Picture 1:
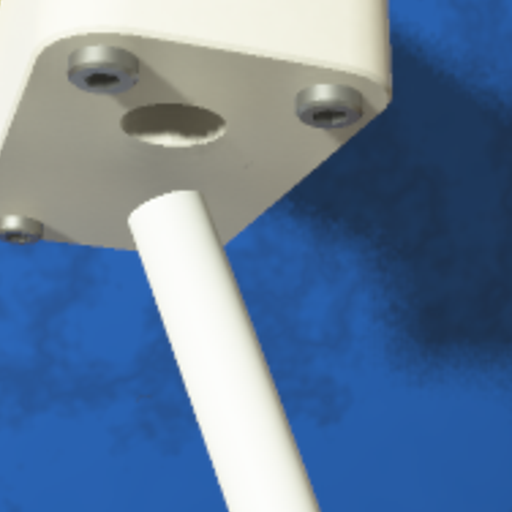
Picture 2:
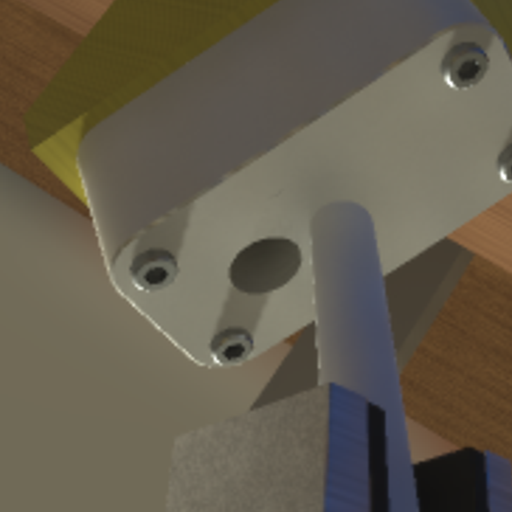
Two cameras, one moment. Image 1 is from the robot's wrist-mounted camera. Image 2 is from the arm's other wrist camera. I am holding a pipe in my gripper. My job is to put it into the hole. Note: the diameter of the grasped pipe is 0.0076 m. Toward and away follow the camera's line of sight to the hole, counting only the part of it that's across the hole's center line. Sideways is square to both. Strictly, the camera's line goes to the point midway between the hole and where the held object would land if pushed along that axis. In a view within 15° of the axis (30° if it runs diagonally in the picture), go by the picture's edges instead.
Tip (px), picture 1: (166,209)
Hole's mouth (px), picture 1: (173,125)
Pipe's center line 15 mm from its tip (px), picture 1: (219,355)
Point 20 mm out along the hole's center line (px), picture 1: (164,351)
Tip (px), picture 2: (341,229)
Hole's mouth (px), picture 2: (265,266)
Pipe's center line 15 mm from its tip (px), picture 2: (350,300)
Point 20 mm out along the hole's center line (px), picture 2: (318,386)
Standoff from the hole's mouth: 4.0 mm
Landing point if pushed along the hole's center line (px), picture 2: (330,207)
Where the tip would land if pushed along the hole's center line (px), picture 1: (168,170)
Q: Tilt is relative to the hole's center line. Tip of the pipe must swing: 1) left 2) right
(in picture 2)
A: 1
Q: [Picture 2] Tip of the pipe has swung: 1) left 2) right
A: 2
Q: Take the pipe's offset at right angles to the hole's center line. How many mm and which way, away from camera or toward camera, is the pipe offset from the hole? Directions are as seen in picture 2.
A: 4.3 mm toward the camera.
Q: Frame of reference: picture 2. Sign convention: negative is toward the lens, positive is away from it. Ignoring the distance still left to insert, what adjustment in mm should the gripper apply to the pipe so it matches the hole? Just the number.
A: 4.3
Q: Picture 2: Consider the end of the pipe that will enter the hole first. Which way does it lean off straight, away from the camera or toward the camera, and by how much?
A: Away from the camera, 17.9°
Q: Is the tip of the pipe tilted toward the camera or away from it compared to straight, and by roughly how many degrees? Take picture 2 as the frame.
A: Away from the camera, 17.9°
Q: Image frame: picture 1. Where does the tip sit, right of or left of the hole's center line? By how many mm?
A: 0.3 mm left
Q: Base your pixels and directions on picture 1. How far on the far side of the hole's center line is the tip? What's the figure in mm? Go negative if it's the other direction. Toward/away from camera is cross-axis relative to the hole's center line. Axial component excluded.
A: 10.9
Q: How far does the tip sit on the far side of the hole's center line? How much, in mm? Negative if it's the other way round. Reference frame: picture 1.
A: 10.9
